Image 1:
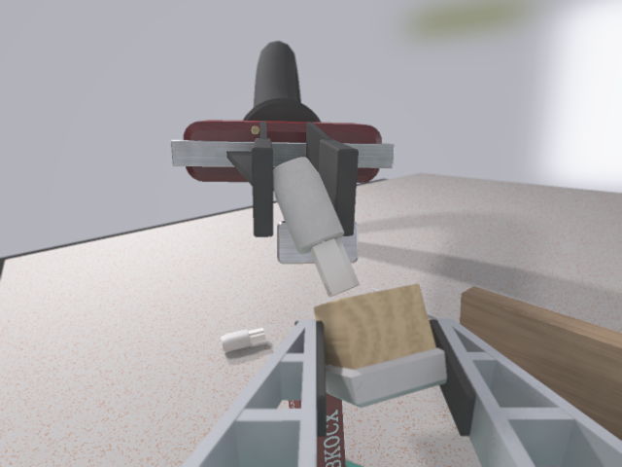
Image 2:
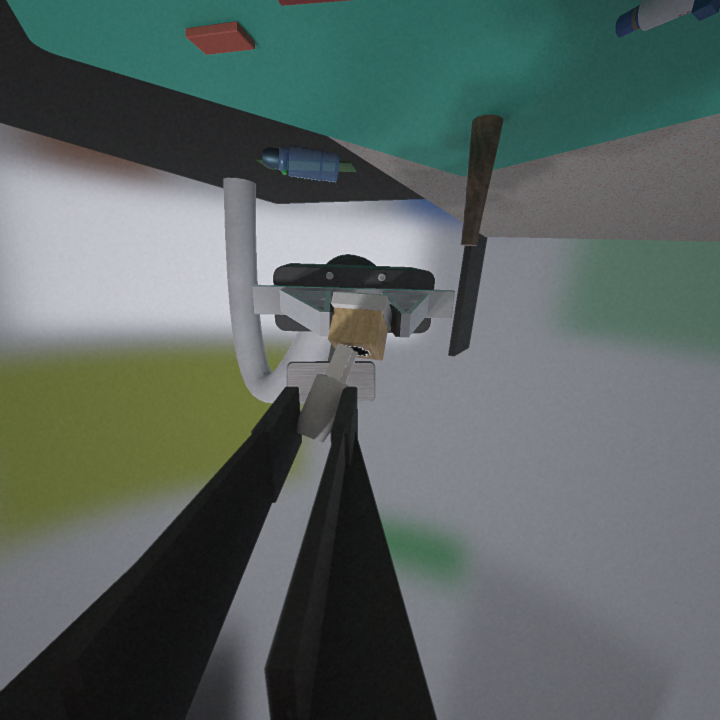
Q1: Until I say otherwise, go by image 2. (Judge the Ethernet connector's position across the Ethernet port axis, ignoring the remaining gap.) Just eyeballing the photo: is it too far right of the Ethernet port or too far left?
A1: It's too far left.
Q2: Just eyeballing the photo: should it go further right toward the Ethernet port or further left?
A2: It should go further right.
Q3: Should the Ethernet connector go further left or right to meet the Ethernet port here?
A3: right
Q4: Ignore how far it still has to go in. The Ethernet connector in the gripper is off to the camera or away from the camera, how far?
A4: To the camera, 8 mm.
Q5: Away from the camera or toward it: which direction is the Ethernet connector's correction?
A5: Away from the camera.
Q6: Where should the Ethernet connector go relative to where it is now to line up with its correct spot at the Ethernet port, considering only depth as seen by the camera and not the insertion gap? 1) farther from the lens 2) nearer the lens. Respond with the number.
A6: 1
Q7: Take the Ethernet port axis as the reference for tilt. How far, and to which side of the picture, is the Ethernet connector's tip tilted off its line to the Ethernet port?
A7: 11° to the right
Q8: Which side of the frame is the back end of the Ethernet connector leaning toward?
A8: Left
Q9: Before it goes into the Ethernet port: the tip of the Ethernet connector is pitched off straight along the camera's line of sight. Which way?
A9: Toward the lens
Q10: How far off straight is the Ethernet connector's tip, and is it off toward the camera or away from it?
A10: 3°, toward the camera
